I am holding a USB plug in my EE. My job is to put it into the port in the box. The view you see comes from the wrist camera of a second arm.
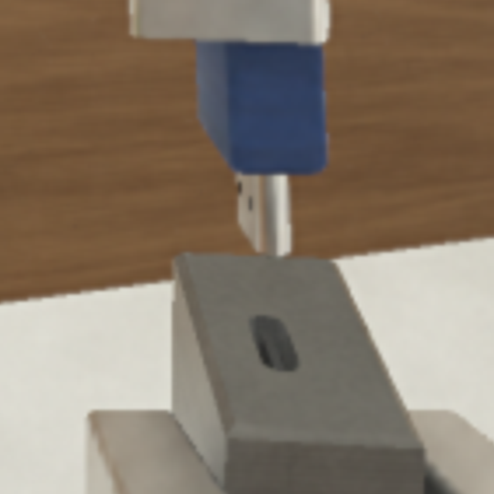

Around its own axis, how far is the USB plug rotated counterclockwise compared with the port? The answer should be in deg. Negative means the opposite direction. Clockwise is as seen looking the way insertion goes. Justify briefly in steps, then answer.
Across its tip, its midline runs from (247, 240) to (281, 239)
Matched to the port, that would run from (247, 239) to (281, 239)
So it's rolled about 2° counterclockwise
Final answer: 2

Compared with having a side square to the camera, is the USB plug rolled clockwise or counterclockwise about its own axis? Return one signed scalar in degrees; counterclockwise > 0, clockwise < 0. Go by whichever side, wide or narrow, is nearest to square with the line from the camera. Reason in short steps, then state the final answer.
Across its tip, its midline runs from (247, 240) to (281, 239)
Square to the camera, that would run from (247, 238) to (282, 240)
So it's rolled about 11° counterclockwise
Final answer: 11

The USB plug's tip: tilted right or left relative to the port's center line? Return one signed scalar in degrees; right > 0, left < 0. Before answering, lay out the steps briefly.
Tip at (264, 239)
10 mm back along its center line: (258, 107)
If it were straight, that would be at (267, 111)
The difference has a component of 8.9 px left
At about 14.24 px/mm, that's 8.9 / 14.24 = 0.6 mm
Its rear end leans asin(0.6 / 10) = 3° that way, so its tip points right
Final answer: 3

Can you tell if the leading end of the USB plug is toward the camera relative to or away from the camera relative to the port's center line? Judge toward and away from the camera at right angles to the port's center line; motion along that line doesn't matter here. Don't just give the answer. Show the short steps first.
Tip at (264, 239), port at (273, 342)
Gap along the axis ≈ 7.6 mm
Pushed straight in, it lands at (262, 334)
Its miss has a component of 6.3 px away from the camera
Scale that way ≈ 6.23 px/mm
Offset = 6.3 / 6.23 = 1.0 mm
Final answer: Away

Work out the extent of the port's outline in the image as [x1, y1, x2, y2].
[248, 315, 300, 371]

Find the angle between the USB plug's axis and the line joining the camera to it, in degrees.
71 degrees

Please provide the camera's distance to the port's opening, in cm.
15.6 cm

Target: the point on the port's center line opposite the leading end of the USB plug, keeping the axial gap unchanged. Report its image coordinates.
(275, 246)
